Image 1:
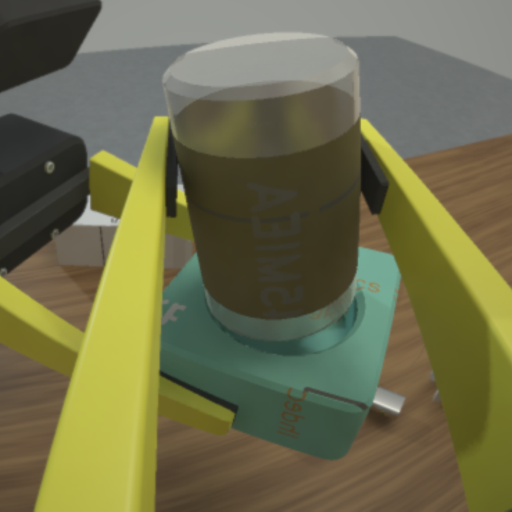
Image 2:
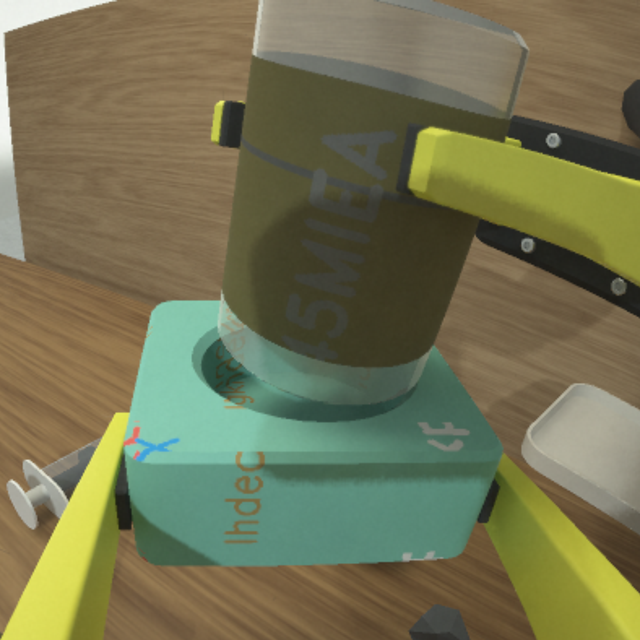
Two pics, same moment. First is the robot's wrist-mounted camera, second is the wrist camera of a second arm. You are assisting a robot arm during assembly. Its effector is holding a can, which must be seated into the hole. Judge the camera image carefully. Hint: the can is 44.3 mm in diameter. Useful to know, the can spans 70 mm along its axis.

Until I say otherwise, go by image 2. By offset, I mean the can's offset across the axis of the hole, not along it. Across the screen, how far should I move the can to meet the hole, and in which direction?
3 mm to the left
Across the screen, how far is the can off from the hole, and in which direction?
3 mm to the right
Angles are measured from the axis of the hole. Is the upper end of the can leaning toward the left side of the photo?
No
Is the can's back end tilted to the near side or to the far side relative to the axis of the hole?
near side
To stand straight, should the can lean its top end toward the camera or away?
away
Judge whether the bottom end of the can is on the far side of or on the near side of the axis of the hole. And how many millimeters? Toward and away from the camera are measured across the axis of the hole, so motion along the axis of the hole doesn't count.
near side, 1 mm
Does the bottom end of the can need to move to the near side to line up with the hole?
no
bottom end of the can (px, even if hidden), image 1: [281, 288]
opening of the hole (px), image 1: [285, 294]
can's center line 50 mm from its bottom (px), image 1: [267, 135]
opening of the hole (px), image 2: [306, 357]
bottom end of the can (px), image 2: [320, 342]
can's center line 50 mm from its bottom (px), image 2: [376, 109]
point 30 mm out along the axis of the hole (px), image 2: [317, 222]
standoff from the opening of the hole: 4 mm
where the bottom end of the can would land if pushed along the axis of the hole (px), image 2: [318, 360]
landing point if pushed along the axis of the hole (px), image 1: [279, 298]
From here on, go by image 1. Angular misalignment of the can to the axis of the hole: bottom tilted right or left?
right
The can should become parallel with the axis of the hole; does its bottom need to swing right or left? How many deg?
left, 9°
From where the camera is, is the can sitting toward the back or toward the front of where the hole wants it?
front
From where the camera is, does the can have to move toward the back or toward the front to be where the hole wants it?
back
